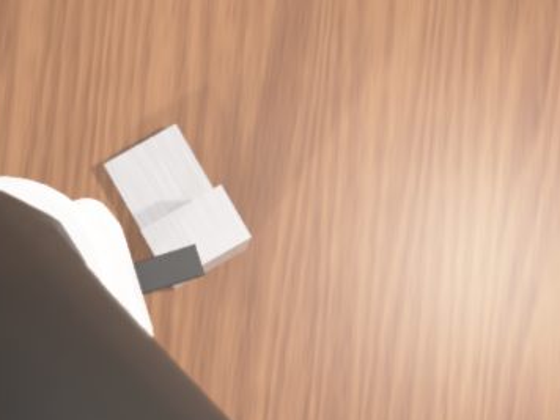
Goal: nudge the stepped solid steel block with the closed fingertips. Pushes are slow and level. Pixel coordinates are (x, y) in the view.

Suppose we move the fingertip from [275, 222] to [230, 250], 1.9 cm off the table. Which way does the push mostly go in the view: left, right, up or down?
left

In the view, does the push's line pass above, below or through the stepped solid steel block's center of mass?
Below it

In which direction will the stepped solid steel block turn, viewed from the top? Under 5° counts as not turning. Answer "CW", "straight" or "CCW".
CW
